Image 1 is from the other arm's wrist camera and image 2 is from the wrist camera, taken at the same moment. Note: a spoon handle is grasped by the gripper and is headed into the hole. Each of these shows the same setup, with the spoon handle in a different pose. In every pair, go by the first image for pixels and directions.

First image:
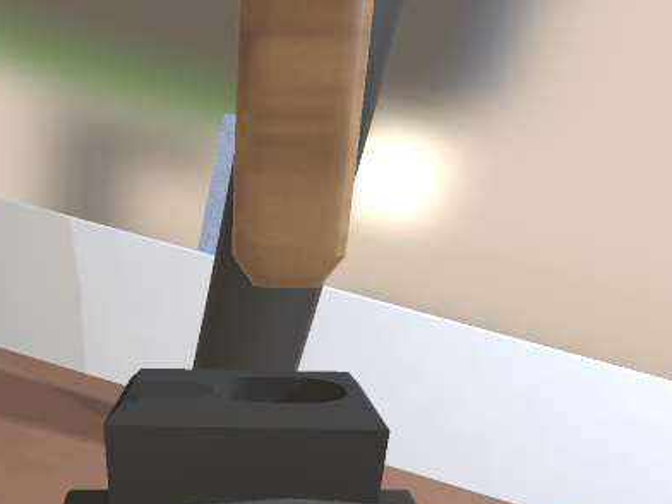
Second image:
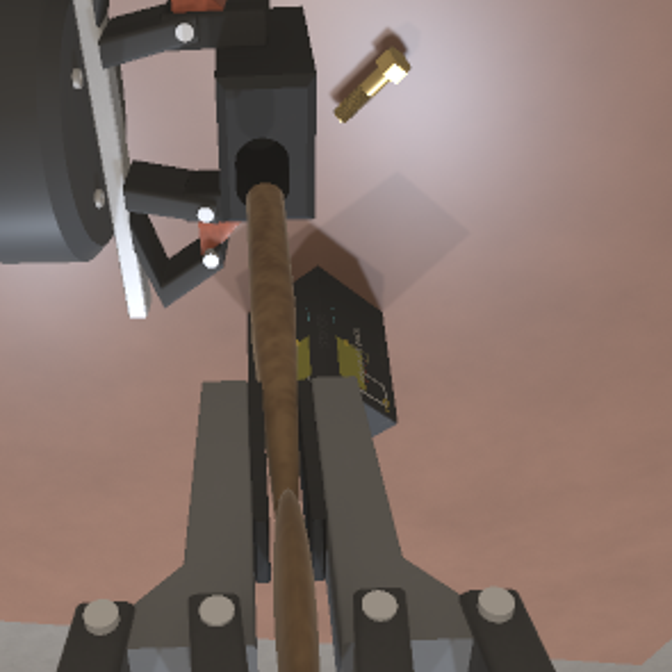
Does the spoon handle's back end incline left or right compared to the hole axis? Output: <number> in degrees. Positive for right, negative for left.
0

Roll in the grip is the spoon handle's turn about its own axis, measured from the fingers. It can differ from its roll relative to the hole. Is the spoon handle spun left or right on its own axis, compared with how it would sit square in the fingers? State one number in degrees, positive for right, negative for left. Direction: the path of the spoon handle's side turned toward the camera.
0

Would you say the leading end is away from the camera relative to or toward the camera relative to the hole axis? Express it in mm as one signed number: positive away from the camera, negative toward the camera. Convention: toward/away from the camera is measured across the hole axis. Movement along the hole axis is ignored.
0.0

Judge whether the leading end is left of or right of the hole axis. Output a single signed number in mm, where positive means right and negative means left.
0.0

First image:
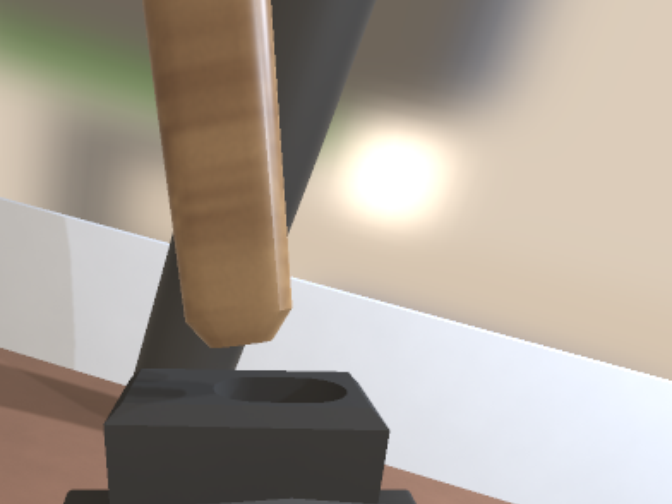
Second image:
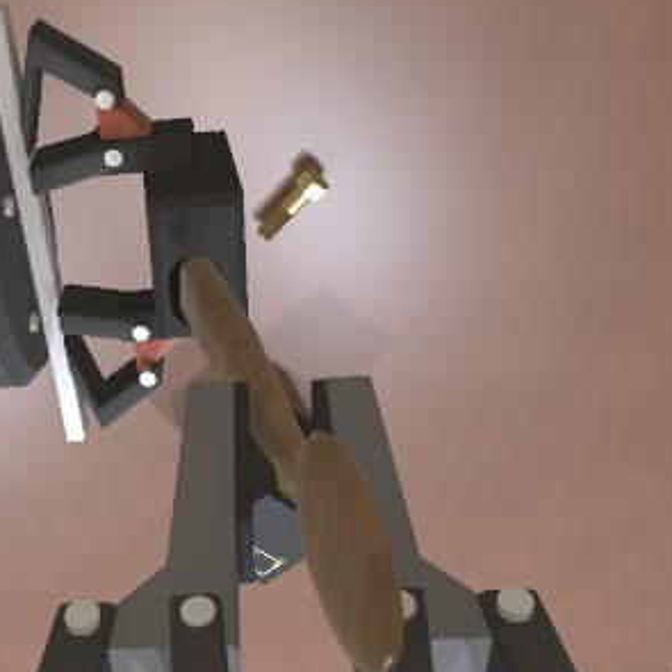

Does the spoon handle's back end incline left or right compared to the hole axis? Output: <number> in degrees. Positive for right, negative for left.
-8

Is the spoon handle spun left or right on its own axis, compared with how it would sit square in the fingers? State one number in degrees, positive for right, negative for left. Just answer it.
-3

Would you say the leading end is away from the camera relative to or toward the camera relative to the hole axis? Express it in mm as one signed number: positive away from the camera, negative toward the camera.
-0.6

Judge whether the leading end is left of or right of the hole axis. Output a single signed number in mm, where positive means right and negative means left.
-6.0

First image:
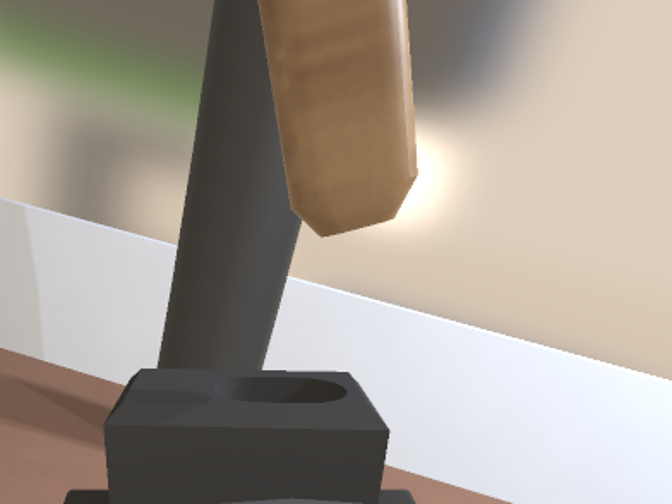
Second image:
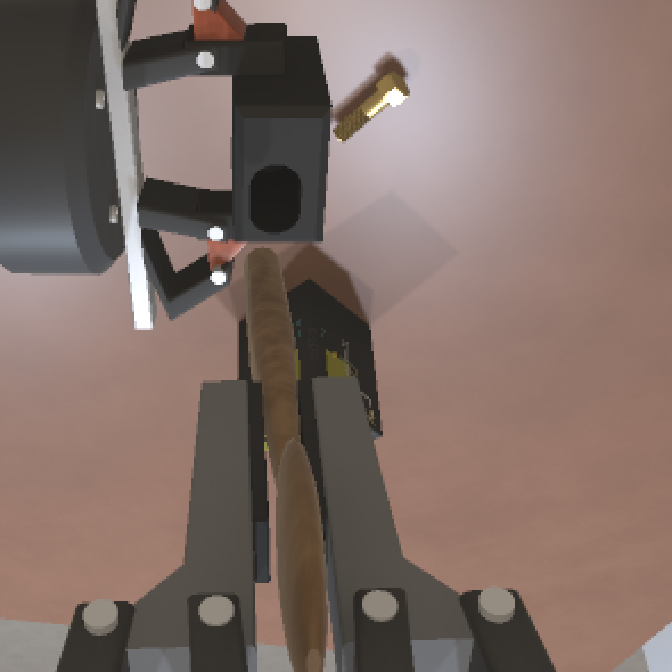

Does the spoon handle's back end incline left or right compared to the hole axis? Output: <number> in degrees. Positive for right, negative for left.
-14

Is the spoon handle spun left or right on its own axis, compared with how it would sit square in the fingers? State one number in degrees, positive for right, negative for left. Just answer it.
-2

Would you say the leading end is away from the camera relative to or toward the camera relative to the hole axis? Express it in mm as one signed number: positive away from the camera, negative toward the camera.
-3.0

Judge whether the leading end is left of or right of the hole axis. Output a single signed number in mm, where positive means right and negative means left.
8.5
